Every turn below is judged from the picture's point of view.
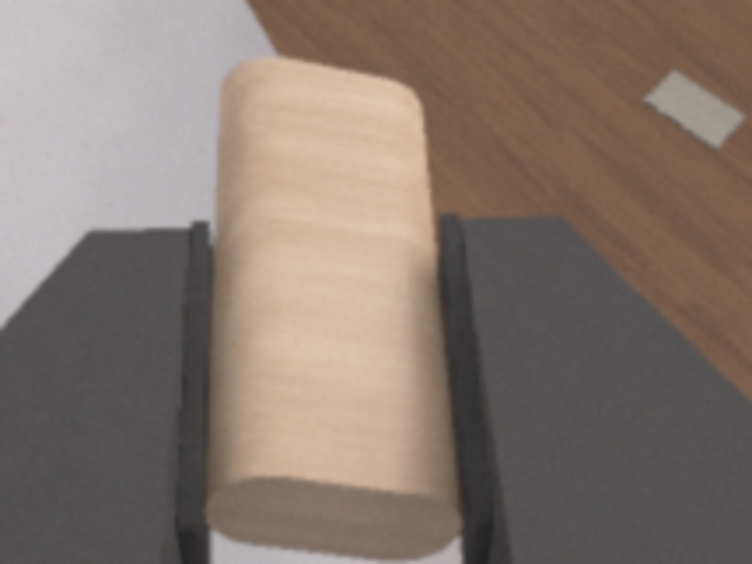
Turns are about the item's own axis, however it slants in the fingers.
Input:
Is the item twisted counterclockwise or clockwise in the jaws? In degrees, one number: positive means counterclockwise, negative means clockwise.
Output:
-17
